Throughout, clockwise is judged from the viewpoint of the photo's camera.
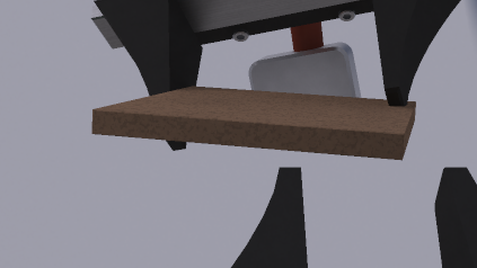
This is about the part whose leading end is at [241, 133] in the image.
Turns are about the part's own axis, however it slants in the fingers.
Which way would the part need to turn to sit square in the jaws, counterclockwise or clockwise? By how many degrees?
Counterclockwise, 14°
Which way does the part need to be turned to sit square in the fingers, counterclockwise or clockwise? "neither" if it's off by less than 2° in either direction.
Counterclockwise
